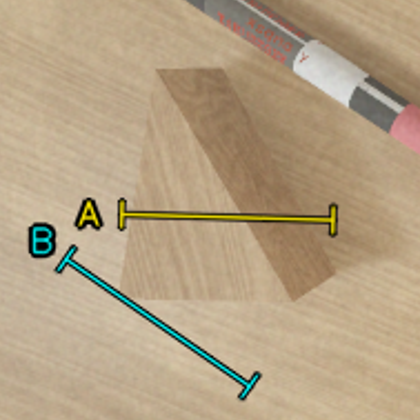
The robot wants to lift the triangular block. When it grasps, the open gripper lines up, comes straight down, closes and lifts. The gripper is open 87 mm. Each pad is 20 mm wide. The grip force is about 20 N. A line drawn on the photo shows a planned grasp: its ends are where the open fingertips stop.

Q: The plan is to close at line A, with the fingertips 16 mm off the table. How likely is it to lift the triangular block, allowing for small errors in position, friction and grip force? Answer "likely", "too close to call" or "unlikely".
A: likely
